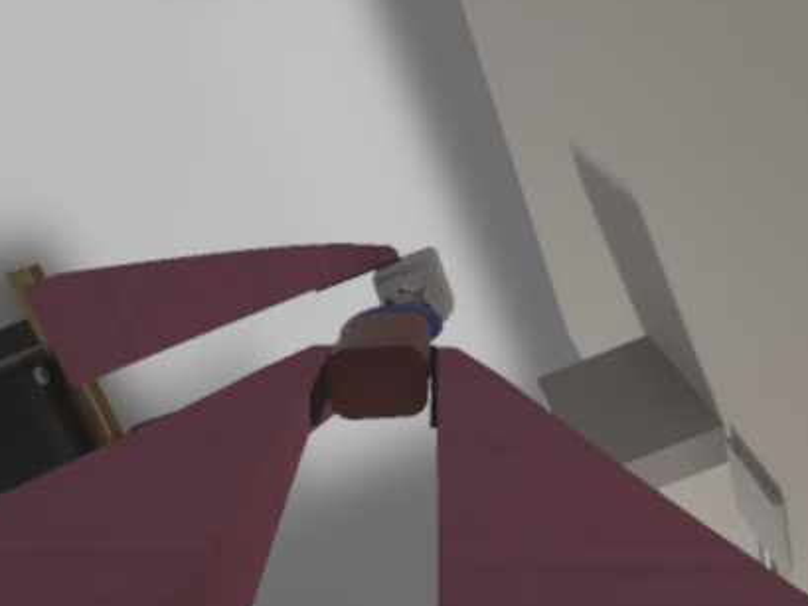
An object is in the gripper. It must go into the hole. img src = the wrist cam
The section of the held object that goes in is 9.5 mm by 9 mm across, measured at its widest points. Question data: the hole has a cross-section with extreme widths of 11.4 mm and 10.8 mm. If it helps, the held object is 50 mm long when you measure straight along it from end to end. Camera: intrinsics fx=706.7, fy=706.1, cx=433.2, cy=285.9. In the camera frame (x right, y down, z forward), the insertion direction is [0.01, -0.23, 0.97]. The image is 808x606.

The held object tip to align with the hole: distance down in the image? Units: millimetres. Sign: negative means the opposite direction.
6.9
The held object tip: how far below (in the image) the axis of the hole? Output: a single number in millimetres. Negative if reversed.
-6.9
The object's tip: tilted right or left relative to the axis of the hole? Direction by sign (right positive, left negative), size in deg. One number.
1
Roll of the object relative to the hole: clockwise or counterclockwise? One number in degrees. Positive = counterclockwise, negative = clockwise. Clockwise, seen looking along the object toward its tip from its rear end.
-16
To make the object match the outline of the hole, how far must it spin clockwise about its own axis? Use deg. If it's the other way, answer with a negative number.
-16
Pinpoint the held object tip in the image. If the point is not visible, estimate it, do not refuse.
(398, 303)
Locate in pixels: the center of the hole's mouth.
(412, 302)
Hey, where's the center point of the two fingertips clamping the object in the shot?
(385, 356)
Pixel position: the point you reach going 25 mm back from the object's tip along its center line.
(389, 336)
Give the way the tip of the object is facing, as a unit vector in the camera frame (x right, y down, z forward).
[0.02, -0.23, 0.97]
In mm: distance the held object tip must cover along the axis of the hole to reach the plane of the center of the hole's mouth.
Unclear from nearly end-on: about 12 to 32 mm. A look from the side would help.
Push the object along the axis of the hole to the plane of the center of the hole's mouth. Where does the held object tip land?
(404, 278)
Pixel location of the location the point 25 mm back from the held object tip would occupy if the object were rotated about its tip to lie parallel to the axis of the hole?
(391, 335)
